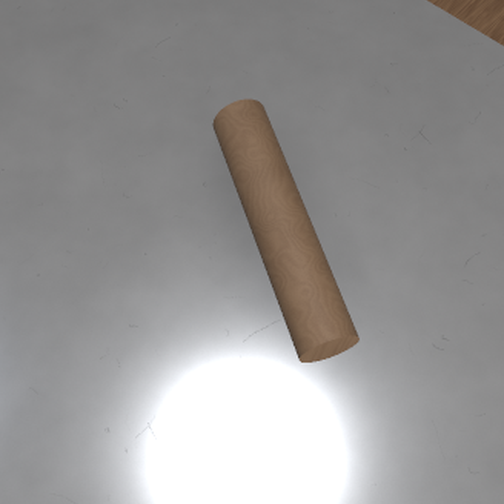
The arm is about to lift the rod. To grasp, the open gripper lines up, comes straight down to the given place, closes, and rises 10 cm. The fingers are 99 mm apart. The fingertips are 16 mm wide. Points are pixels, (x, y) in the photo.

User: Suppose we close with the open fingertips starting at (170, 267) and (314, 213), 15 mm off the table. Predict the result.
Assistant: It's held firmly, and lifts cleanly.
